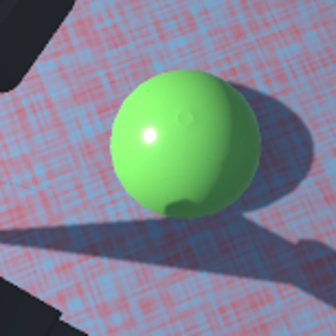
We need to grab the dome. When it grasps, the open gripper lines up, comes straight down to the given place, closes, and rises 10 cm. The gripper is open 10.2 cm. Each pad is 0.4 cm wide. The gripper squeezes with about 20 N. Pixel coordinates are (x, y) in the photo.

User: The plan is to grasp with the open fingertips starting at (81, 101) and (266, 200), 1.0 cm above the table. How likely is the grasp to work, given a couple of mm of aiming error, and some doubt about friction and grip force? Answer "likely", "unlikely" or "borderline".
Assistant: likely
